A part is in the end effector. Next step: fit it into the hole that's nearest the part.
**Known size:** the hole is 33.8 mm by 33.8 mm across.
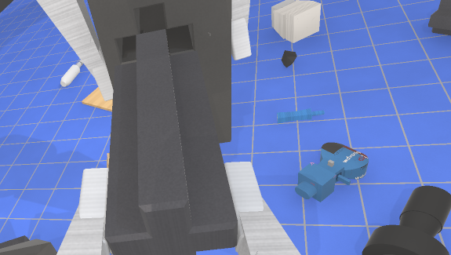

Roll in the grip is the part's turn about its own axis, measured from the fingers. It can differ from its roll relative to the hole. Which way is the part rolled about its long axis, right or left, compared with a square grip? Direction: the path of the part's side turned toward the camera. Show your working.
Across its tip, its midline runs from (120, 76) to (194, 62)
Square in the fingers, that would run from (120, 71) to (194, 67)
So it's rolled about 8° left
Final answer: Left

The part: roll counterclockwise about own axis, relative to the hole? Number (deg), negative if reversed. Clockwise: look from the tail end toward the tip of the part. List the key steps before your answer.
Across its tip, its midline runs from (120, 76) to (194, 62)
Matched to the hole, that would run from (120, 76) to (194, 62)
So it's rolled about 0°
Final answer: 0

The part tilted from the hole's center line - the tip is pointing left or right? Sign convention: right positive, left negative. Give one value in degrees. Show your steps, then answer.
Tip at (157, 69)
50 mm back along its center line: (164, 152)
If it were straight, that would be at (164, 152)
The difference has a component of 0.3 px right
At about 3.11 px/mm, that's 0.3 / 3.11 = 0.1 mm
Its tail end leans asin(0.1 / 50) = 0° that way
Final answer: 0

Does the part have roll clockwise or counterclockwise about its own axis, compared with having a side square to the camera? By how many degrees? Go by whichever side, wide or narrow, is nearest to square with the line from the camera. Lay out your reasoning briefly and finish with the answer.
Across its tip, its midline runs from (120, 76) to (194, 62)
Square to the camera, that would run from (120, 73) to (194, 65)
So it's rolled about 4° counterclockwise
Final answer: Counterclockwise, 4°
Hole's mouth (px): (155, 45)
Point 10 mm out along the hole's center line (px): (156, 56)
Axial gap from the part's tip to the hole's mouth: 20.4 mm
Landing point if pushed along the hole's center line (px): (155, 44)
